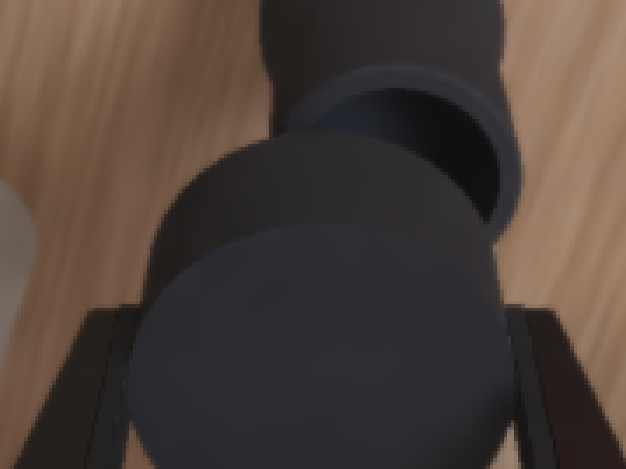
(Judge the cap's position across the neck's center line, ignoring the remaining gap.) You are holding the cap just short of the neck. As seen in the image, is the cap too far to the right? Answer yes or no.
No
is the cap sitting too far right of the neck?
no
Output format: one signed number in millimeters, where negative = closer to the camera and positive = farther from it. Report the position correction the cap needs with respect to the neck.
-3.2
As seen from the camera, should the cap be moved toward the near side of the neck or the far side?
near
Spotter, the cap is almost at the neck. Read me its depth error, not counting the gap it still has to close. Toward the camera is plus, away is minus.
-3.2 mm
